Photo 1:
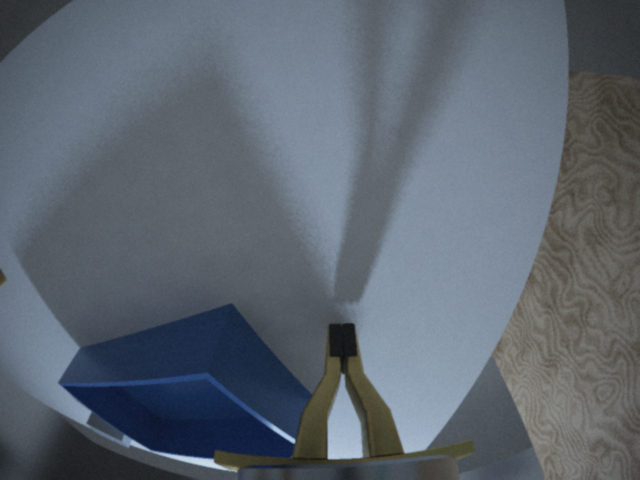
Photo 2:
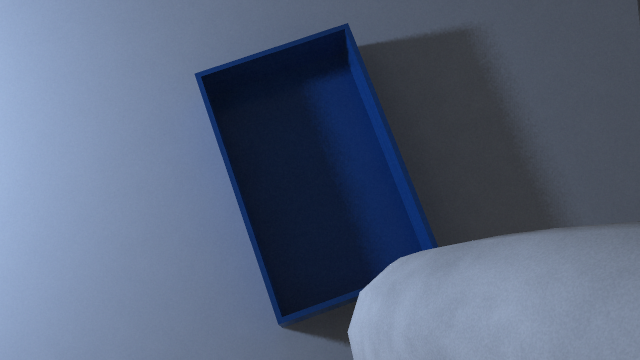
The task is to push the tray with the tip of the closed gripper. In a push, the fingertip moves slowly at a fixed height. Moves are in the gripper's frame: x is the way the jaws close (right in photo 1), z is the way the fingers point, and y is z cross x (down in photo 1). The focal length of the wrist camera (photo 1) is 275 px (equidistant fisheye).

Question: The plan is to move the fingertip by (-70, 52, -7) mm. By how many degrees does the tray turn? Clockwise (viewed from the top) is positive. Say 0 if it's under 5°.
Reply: 0

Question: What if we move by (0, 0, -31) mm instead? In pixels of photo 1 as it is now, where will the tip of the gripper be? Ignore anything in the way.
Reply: (343, 389)
